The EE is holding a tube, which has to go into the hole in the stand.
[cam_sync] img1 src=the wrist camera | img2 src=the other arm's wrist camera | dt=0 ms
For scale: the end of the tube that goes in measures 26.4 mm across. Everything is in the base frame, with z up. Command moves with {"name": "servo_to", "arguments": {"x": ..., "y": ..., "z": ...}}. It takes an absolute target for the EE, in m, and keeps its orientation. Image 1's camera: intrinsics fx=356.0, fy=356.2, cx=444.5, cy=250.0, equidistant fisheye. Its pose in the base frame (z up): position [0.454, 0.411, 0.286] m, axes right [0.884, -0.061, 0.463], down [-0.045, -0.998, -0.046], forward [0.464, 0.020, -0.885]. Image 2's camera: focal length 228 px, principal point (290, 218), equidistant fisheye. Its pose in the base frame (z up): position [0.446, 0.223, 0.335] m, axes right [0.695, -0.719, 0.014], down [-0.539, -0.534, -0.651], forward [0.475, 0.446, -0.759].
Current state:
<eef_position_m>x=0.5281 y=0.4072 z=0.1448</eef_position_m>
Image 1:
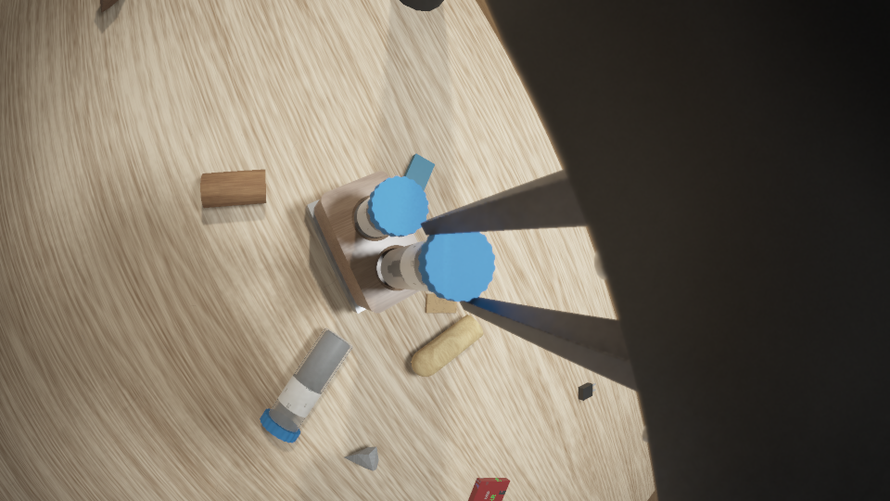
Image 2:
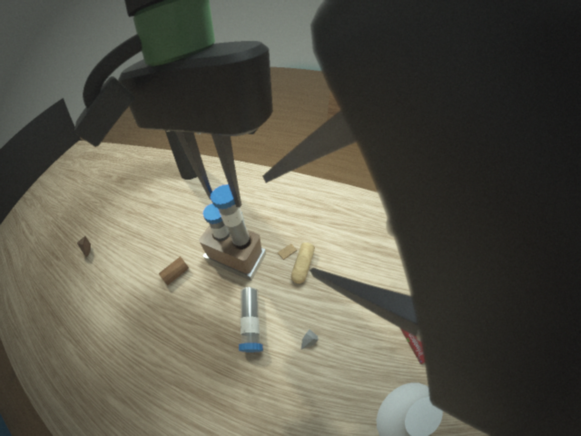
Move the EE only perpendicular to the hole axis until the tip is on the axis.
{"name": "servo_to", "arguments": {"x": 0.5290, "y": 0.4075, "z": 0.1448}}

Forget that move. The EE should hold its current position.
{"name": "servo_to", "arguments": {"x": 0.5281, "y": 0.4072, "z": 0.1448}}
